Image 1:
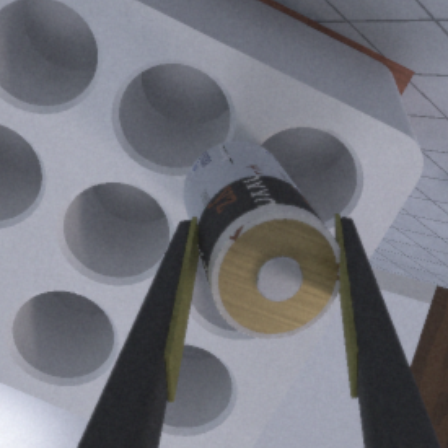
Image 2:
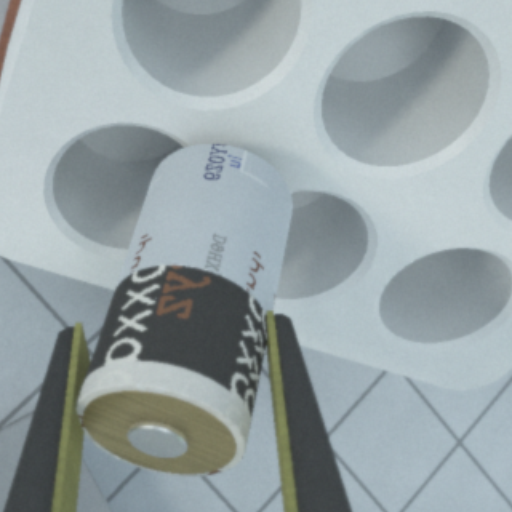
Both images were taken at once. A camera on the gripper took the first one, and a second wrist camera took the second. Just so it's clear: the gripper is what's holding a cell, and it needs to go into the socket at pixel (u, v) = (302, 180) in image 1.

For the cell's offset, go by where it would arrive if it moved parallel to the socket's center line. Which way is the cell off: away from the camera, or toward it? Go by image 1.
away
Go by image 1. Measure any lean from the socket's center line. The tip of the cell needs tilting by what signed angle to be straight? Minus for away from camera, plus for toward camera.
+8°
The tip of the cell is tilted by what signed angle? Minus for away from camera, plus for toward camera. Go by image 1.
-8°
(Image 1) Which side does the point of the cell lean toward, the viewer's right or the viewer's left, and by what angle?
The viewer's left, 14°
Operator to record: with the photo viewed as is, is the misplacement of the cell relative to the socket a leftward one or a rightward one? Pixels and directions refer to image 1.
Leftward
